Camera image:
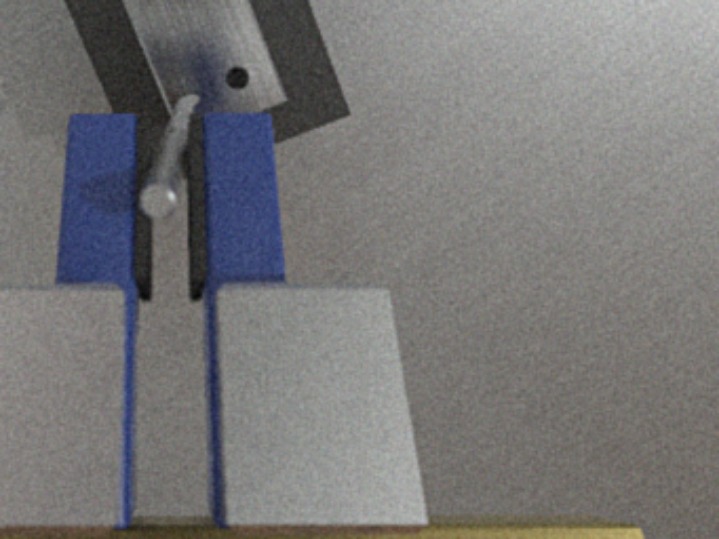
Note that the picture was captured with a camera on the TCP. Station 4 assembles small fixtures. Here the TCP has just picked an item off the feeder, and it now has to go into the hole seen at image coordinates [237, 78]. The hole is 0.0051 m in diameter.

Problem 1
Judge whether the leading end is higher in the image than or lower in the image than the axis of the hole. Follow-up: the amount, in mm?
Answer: Lower, 4.4 mm
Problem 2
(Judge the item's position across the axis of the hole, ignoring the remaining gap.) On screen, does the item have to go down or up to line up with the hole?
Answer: Up
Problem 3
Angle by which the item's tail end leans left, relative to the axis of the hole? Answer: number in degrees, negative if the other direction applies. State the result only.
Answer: 6.0
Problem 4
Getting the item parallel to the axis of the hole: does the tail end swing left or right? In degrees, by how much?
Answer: Right, 6.0 degrees
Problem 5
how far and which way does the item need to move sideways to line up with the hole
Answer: 10.4 mm right
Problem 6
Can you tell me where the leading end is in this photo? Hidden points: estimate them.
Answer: (188, 100)
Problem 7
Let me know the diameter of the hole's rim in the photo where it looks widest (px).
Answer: 24 px
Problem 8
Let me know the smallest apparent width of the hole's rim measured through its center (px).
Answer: 23 px
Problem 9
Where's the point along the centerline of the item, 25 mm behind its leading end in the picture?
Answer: (177, 136)
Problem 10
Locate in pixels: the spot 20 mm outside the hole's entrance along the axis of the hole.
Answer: (249, 100)
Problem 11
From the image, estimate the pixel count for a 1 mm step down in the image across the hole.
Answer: 4.6
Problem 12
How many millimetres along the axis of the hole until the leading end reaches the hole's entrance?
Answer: Can't tell exactly when looking along the axis: roughly 0 to 9 mm. A side view would settle it.
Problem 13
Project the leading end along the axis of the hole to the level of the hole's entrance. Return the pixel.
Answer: (188, 98)
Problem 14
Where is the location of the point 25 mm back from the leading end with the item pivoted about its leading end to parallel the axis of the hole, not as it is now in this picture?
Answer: (193, 135)
